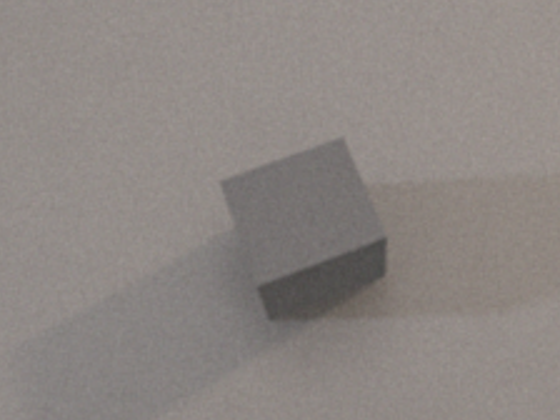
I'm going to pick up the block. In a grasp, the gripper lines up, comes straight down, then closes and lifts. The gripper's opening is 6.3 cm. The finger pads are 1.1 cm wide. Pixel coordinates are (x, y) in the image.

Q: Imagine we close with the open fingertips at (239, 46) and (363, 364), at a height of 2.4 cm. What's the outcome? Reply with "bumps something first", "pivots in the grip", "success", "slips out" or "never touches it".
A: never touches it
